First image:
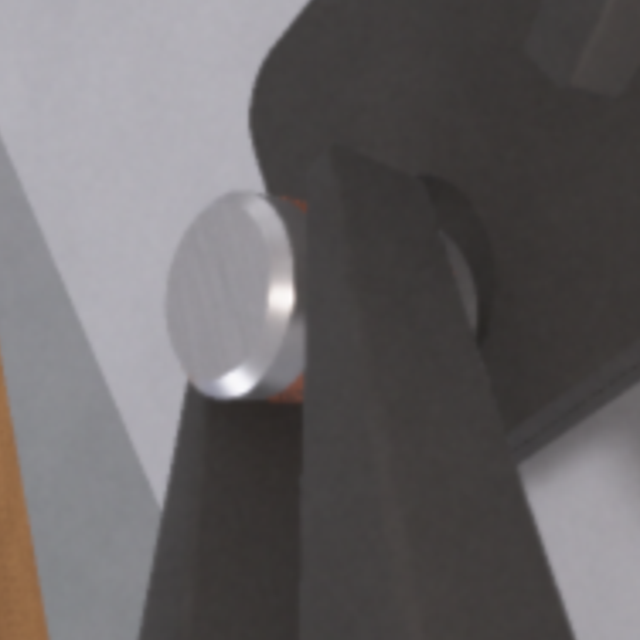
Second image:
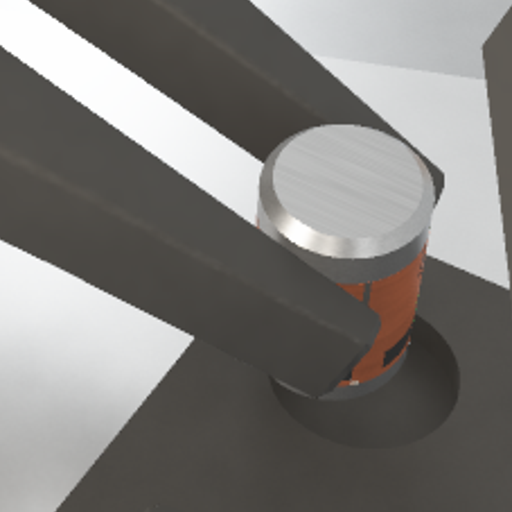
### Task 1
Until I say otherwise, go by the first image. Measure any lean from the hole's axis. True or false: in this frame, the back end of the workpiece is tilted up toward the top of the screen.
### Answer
True
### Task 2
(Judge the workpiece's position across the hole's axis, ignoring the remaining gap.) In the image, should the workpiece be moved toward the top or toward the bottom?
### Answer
Top
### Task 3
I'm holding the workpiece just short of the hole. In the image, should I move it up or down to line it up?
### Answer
up
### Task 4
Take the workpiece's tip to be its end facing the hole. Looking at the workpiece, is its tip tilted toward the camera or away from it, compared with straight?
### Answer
away
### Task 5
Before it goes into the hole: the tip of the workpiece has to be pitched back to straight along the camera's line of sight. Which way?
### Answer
Toward the lens
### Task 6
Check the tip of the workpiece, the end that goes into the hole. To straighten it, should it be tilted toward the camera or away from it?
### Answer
Toward the camera
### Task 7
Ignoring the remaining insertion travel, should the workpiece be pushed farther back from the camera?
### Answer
Yes.
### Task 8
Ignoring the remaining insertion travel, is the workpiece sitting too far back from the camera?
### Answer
No.
